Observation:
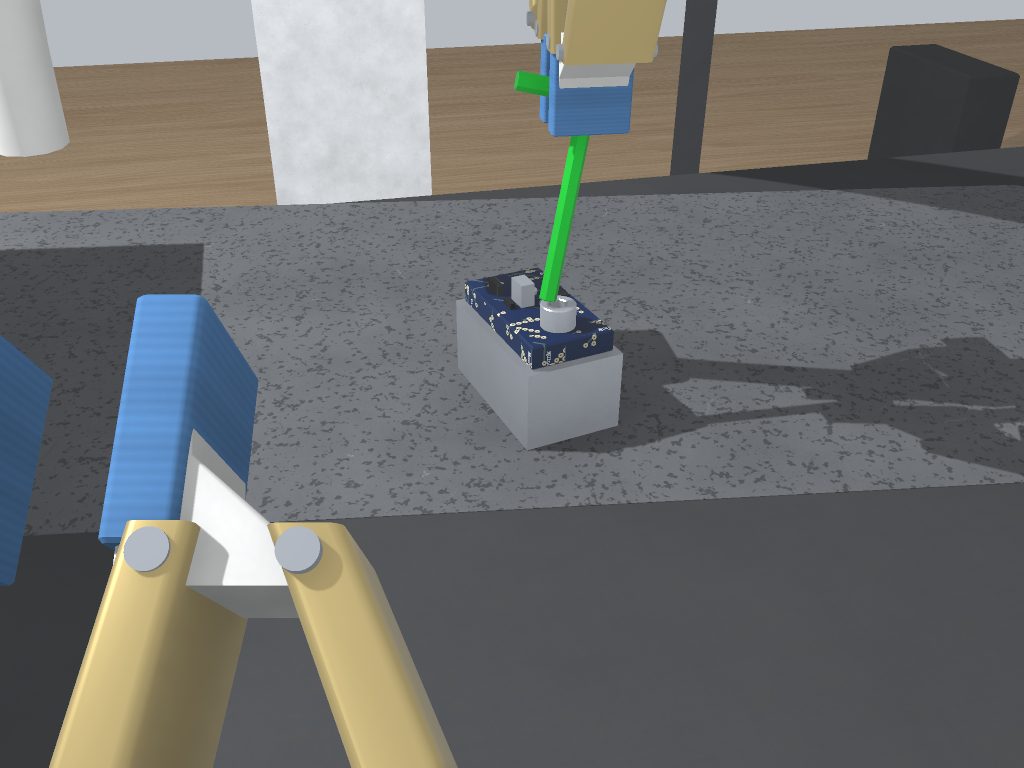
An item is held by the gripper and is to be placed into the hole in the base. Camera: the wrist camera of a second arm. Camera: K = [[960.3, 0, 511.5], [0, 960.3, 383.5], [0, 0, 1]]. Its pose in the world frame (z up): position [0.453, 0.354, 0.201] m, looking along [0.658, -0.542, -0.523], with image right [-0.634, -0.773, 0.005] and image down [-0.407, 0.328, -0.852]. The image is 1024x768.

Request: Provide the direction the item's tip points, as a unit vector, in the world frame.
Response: [-0.07, 0.29, -0.95]

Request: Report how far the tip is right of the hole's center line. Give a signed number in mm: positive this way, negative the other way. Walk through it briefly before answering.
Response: Tip at (547, 300), hole at (558, 303)
Gap along the axis ≈ 1.9 mm
Pushed straight in, it lands at (547, 305)
Its miss has a component of 10.9 px left
Scale that way ≈ 2.85 px/mm
Offset = 10.9 / 2.85 = 3.8 mm
Answer: -3.8

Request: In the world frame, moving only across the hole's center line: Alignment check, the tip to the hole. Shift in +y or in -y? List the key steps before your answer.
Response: Move right ≈ 3.8 mm, along [-0.67, -0.74, 0.00]
Move away from the camera ≈ 1.7 mm, along [0.74, -0.67, 0.00]
y: 3.8 × -0.74 + 1.7 × -0.67 = -4.0 mm
Answer: -y

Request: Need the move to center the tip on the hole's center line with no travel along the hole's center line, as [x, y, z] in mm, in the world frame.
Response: [-1.3, -4.0, 0.0]

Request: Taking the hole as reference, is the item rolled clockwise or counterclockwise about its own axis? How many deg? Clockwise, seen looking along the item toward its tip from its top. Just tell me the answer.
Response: clockwise, 16°

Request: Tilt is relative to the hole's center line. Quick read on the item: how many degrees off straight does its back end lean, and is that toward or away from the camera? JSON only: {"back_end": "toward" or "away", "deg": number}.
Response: {"back_end": "away", "deg": 15}

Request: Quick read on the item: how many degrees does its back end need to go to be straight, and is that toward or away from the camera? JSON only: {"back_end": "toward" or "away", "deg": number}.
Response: {"back_end": "toward", "deg": 15}

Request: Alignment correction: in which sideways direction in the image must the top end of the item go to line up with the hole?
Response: Left

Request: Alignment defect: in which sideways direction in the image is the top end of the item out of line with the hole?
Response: Right
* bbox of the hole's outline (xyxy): [550, 299, 566, 307]
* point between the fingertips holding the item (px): (583, 125)
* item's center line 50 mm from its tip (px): (576, 155)
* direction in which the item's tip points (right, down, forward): [-0.18, 0.94, 0.29]
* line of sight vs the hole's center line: 63°
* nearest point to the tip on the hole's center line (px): (558, 298)
